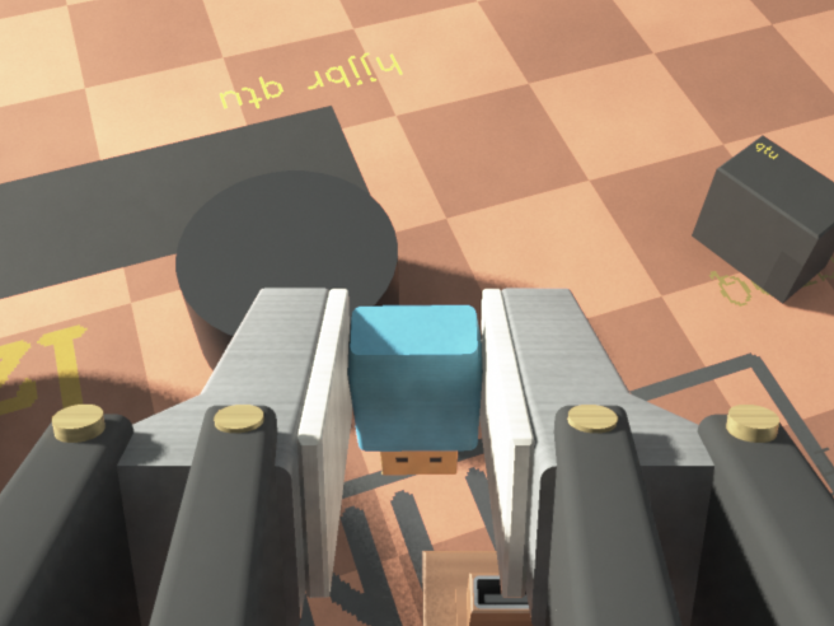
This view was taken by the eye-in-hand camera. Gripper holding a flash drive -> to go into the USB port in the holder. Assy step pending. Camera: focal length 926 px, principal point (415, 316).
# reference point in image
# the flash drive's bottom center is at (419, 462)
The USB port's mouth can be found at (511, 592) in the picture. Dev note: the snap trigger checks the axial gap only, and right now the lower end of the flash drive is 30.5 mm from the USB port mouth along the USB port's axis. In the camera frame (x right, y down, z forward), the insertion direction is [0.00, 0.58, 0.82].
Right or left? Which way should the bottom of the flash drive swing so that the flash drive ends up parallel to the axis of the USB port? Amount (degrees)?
Left, 1 degree
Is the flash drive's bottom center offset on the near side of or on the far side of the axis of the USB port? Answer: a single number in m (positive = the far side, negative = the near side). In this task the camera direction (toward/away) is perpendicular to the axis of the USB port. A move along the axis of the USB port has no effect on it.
0.008
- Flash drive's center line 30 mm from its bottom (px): (415, 365)
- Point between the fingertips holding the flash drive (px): (415, 353)
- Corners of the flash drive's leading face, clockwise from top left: (382, 450), (456, 449), (456, 475), (382, 475)
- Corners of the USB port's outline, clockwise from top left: (476, 579), (543, 579), (545, 605), (477, 605)
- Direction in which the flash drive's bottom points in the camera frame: [0.02, 0.57, 0.82]
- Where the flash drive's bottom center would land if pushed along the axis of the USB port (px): (419, 534)
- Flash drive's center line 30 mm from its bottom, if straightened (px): (420, 363)
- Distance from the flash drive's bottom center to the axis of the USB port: 0.020 m
